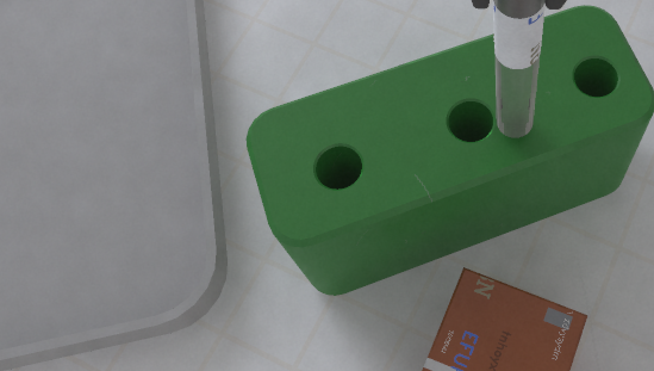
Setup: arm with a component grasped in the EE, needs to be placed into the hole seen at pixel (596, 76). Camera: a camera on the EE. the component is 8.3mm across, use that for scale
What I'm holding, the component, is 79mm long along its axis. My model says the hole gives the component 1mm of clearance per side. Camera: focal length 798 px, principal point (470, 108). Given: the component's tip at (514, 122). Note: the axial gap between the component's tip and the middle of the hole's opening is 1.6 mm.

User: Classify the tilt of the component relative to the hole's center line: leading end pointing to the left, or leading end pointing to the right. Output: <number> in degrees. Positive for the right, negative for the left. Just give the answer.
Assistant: 1
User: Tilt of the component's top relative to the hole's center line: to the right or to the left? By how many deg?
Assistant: 1 deg left
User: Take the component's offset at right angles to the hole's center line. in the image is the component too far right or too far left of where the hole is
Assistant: too far left
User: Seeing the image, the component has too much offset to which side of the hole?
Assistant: The left
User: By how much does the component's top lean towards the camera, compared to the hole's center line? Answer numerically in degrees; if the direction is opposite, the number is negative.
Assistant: 5
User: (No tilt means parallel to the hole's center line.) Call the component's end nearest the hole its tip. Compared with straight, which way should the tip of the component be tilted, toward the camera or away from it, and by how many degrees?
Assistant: Toward the camera, 5°
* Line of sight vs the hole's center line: 29 deg
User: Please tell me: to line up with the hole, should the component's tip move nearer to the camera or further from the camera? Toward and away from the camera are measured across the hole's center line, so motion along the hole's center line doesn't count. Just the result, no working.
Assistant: Further
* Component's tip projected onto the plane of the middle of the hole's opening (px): (514, 125)
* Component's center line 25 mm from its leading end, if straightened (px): (520, 68)
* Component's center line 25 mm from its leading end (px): (516, 78)
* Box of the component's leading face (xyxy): [498, 106, 531, 137]
